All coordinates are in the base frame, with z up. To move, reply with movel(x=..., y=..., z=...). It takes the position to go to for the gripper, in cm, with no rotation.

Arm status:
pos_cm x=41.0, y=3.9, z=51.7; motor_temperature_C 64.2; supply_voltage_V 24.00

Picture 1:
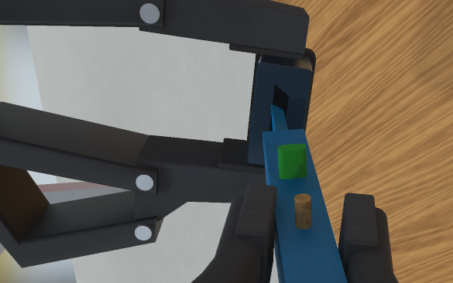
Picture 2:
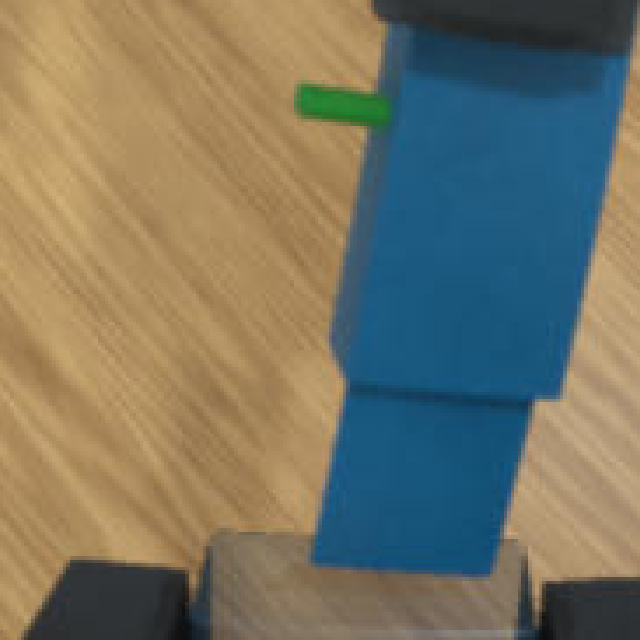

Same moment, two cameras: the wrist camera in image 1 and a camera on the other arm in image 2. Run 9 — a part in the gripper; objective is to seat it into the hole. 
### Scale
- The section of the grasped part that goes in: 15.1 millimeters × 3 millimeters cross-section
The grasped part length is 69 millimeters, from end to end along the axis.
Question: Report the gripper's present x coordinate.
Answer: 41.0
